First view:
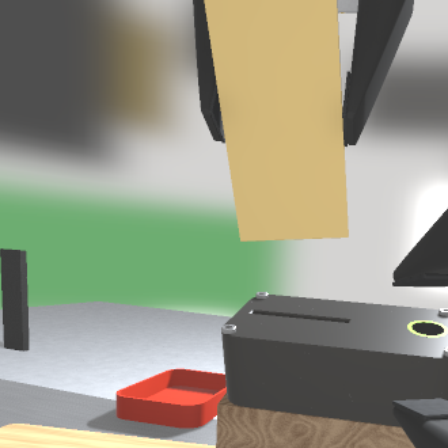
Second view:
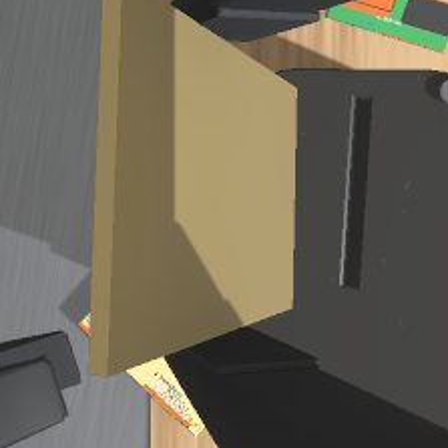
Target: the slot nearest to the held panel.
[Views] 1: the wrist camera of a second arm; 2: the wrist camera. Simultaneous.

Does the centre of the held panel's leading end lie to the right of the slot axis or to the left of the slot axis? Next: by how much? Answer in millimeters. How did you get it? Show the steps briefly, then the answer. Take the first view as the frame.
Tip at [294, 239], slot at [299, 316]
Gap along the axis ≈ 40.8 mm
Pushed straight in, it lands at [295, 321]
Its miss has a component of 4.5 px left
Scale that way ≈ 2.02 px/mm
Offset = 4.5 / 2.02 = 2.2 mm
So: 2.2 mm left
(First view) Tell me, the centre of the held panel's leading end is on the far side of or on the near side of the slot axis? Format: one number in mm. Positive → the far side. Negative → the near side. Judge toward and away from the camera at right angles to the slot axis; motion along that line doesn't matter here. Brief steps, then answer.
Tip at [294, 239], slot at [299, 316]
Gap along the axis ≈ 40.8 mm
Pushed straight in, it lands at [295, 321]
Its miss has a component of 5.7 px to the near side
Scale that way ≈ 0.8 px/mm
Offset = 5.7 / 0.8 = 7.1 mm
So: -7.1
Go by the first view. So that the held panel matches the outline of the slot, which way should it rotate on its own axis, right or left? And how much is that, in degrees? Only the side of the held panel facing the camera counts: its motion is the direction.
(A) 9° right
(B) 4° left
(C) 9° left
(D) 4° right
B
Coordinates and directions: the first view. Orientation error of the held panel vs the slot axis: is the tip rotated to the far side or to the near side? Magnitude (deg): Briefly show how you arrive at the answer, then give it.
If it were straight, the held panel would be seen about 77° from end-on
It's seen about 78° from end-on
Its rear end leans 78 - 77 = 1° to the far side, so its tip points to the near side
So: 1° to the near side
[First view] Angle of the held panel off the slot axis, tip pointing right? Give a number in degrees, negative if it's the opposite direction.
5
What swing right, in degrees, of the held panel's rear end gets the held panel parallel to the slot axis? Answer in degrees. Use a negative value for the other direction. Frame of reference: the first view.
5
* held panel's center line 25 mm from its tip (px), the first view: [288, 180]
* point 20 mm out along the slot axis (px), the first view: [299, 278]
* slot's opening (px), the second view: [355, 192]
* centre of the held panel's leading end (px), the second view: [288, 196]
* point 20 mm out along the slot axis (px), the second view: [341, 196]
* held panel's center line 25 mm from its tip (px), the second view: [257, 192]
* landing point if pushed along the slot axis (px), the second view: [326, 188]
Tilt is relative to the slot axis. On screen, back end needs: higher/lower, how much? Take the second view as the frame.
Lower, 5°
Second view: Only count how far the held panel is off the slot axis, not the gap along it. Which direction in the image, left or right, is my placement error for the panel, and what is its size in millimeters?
Left, 7.4 mm
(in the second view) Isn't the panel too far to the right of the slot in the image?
No
